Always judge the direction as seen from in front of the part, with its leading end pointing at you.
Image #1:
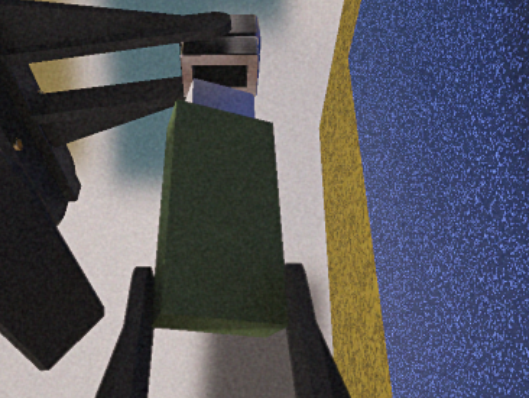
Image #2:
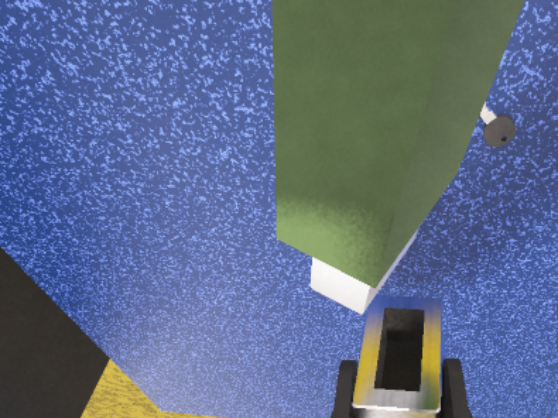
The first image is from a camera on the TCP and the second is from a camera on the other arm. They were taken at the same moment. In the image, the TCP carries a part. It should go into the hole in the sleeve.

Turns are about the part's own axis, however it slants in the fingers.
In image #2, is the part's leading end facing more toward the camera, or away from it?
away

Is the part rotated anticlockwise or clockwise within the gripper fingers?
anticlockwise

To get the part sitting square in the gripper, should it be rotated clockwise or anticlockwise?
clockwise
